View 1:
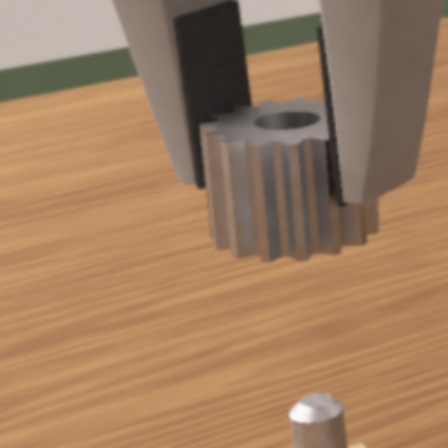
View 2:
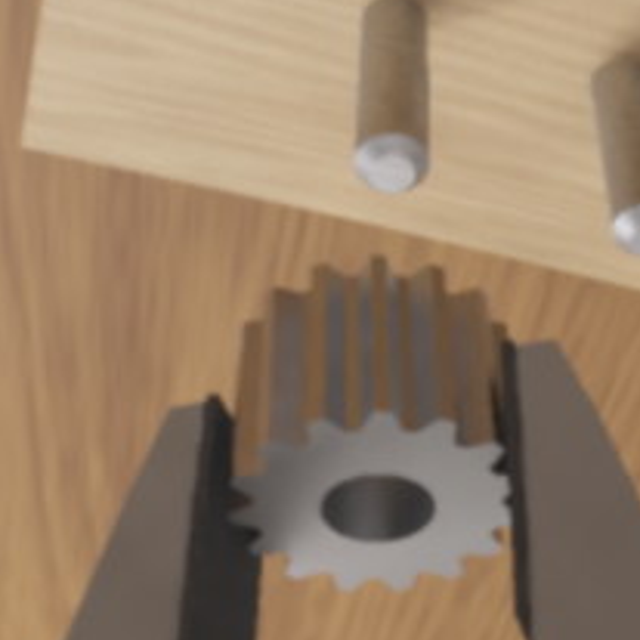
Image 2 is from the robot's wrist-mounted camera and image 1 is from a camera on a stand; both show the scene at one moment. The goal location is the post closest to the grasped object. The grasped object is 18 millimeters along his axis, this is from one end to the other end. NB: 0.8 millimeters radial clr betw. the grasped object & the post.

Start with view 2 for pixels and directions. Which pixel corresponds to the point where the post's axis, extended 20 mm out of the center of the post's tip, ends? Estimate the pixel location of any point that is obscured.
(389, 302)

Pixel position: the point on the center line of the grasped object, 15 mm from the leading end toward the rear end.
(377, 479)

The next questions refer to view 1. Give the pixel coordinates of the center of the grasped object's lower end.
(296, 231)

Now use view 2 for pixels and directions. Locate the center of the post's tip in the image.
(391, 174)

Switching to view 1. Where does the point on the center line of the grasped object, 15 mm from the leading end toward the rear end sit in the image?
(289, 141)

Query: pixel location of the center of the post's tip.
(315, 400)

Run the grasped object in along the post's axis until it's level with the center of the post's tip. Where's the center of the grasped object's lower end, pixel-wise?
(315, 395)

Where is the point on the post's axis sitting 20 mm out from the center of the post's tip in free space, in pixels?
(302, 284)

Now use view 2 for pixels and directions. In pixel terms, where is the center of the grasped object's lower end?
(374, 355)

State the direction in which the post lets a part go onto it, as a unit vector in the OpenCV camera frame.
[0.02, -0.78, 0.62]

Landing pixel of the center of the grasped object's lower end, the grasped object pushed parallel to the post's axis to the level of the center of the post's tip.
(379, 167)

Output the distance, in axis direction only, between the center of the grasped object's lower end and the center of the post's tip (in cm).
2.8 cm

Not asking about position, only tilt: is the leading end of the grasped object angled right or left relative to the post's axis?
Left

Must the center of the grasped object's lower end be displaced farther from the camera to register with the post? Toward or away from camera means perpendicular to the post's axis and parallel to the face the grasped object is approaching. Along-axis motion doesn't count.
Yes

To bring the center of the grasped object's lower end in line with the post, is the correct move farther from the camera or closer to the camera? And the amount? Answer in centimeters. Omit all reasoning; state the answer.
Farther, 0.1 cm
